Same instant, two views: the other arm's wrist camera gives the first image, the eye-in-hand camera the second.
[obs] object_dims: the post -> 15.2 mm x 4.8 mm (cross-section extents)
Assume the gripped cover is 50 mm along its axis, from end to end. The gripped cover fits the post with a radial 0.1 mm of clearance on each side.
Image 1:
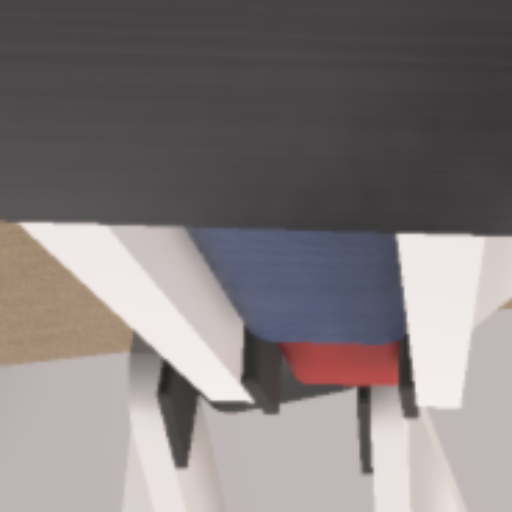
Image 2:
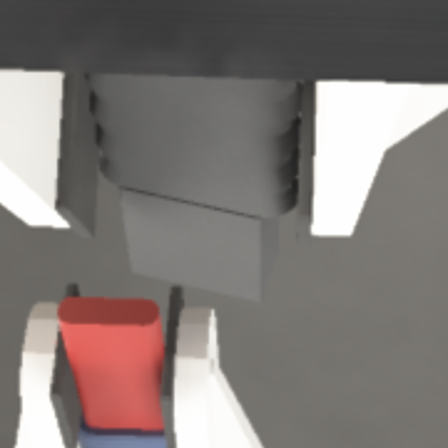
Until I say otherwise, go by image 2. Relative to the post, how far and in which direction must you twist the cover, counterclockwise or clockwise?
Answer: Twist it 13° counterclockwise.
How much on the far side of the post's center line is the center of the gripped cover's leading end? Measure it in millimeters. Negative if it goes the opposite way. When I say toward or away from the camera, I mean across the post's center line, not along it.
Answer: 5.3
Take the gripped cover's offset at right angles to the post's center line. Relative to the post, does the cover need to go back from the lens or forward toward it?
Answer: Forward toward the lens, 5.3 mm.
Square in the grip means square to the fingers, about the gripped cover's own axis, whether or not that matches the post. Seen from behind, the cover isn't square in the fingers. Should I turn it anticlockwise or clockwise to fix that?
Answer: anticlockwise
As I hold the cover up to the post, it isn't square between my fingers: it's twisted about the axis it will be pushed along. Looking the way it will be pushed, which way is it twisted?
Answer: Clockwise
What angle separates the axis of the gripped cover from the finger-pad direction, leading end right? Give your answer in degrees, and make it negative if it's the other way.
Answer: 0
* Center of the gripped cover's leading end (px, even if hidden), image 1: (248, 306)
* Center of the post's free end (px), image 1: (350, 366)
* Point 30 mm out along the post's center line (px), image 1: (363, 405)
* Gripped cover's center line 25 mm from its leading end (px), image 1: (271, 345)
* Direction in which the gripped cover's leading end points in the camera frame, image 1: [0.01, -0.15, -0.99]
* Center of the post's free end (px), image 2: (108, 311)
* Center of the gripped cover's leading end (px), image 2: (205, 261)
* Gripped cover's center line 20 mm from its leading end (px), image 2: (200, 181)
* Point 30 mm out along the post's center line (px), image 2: (84, 190)
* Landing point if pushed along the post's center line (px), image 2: (206, 268)
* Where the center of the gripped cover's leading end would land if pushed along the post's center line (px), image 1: (246, 302)
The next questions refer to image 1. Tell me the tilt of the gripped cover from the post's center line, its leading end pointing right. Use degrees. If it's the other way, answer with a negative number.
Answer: 0
